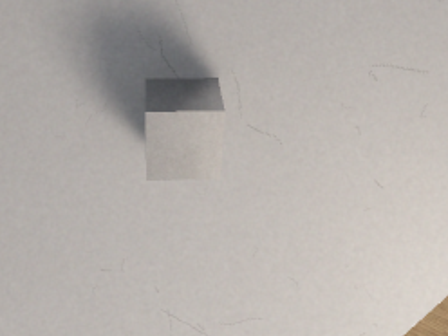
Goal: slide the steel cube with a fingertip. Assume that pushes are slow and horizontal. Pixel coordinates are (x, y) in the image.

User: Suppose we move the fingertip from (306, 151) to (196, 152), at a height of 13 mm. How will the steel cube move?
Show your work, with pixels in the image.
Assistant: In the image, it goes mostly left.
The center of mass is at (182, 128).
The push's line passes below the center of mass.
Pushing left, below the center of mass, turns it clockwise.
Answer: It slides, and turns clockwise by about 35° (seen from above).
